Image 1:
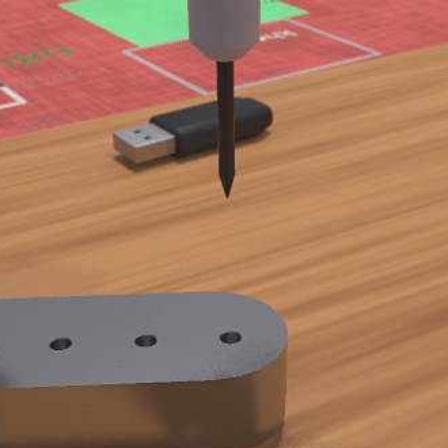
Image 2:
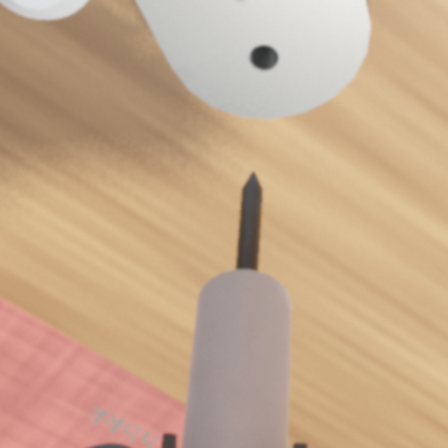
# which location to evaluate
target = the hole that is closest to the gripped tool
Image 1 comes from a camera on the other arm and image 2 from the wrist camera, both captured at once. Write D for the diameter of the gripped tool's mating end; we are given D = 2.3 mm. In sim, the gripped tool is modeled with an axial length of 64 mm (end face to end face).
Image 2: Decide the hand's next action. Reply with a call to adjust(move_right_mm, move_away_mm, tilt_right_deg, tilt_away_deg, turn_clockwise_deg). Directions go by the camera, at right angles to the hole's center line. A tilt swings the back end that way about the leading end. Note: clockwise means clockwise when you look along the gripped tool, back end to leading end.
adjust(0.3, 0.0, 0, 0, 0)
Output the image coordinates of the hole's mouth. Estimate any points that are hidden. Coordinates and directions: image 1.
[230, 337]
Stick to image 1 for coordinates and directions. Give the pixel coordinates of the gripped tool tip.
[227, 197]
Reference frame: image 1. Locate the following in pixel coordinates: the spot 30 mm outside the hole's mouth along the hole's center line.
[227, 155]
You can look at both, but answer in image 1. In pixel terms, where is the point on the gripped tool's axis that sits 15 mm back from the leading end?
[225, 91]
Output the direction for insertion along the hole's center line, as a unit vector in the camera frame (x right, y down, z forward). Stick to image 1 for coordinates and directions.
[0.01, 0.80, 0.61]
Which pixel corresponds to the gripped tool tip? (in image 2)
[253, 172]
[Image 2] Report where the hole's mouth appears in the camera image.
[263, 58]
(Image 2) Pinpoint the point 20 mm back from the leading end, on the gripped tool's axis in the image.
[245, 293]
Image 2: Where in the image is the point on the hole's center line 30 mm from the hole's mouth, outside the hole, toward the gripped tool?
[254, 206]
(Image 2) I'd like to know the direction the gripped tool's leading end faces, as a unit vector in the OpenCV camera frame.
[0.07, -0.65, 0.76]
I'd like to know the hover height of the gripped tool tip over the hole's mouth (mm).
23.9 mm
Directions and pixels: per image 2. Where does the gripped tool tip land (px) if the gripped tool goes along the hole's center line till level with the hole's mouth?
[261, 57]
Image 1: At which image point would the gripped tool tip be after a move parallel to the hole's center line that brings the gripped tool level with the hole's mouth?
[229, 338]
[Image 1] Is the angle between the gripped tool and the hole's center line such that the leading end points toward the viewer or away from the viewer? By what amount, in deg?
0 deg
